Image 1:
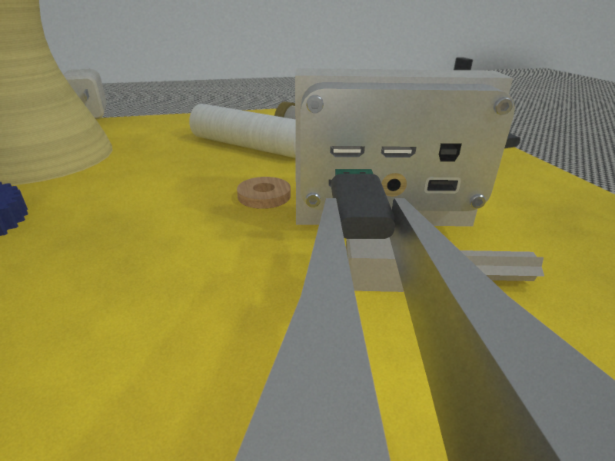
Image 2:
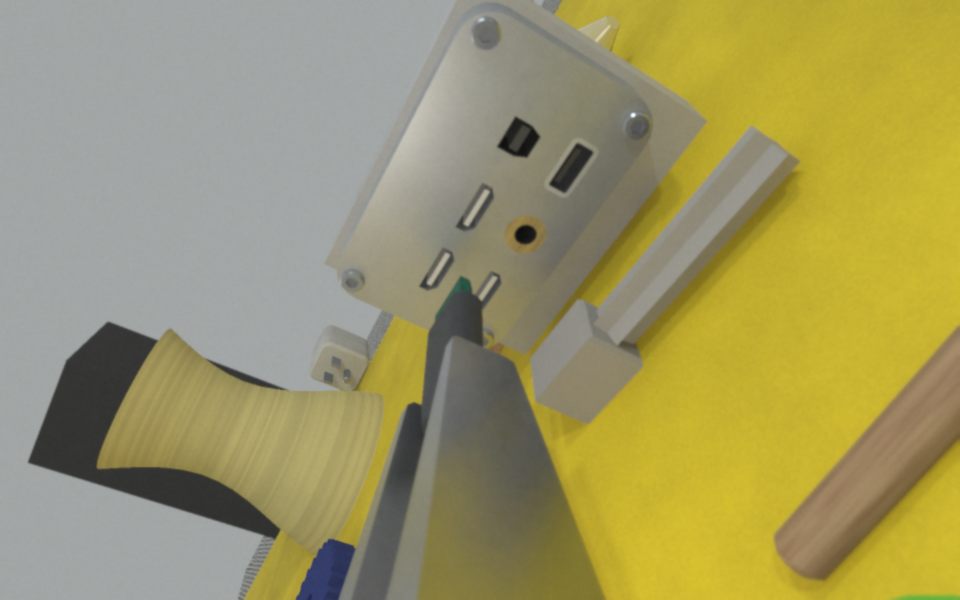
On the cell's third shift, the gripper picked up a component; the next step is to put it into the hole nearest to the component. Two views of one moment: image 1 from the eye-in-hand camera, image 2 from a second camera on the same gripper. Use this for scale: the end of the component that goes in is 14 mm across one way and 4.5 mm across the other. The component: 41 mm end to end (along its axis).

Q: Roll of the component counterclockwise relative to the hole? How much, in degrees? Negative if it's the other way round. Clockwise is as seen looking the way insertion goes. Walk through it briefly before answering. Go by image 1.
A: Across its tip, its midline runs from (335, 174) to (370, 174)
Matched to the hole, that would run from (335, 173) to (370, 174)
So it's rolled about 1° counterclockwise
So: +1
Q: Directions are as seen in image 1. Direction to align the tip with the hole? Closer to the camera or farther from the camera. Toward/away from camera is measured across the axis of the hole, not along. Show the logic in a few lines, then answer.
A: Image 1: tip at (353, 174), hole at (347, 151)
Image 2: tip at (455, 299), hole at (438, 270)
Let g be the gap along the axis, d the offset away from image 1's camera, and s the offset to the right in image 1
s ≈ 0.0 mm
In image 1 it looks 8.9 mm out along the axis: 0.35 g + 0.94 d = 8.9
In image 2 it looks 6.8 mm out along the axis: 0.52 g + 0.1 d - 0.85 s = 6.8
Solving: g = 12.1 mm, d = 5.0 mm
So: closer
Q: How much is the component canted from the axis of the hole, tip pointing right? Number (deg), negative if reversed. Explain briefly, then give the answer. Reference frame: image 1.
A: Tip at (353, 174)
30 mm back along its center line: (362, 210)
If it were straight, that would be at (362, 210)
The difference has a component of 0.0 px left
At about 3.12 px/mm, that's 0.0 / 3.12 = 0.0 mm
Its rear end leans asin(0.0 / 30) = 0° that way
So: 0
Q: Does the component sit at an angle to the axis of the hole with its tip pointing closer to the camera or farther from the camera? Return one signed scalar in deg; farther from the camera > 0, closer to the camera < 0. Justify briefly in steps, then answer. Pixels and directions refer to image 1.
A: If it were straight, the component would be seen about 24° from end-on
It's seen about 24° from end-on
Its rear end leans 24 - 24 = 0°
So: 0
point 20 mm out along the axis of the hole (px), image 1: (352, 170)
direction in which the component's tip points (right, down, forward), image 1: [0.00, -0.52, 0.85]
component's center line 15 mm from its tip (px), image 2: (454, 334)
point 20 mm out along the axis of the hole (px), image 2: (434, 313)
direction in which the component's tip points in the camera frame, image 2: [-0.01, -0.56, 0.83]
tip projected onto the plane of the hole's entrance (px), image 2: (456, 274)
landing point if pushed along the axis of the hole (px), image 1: (350, 162)
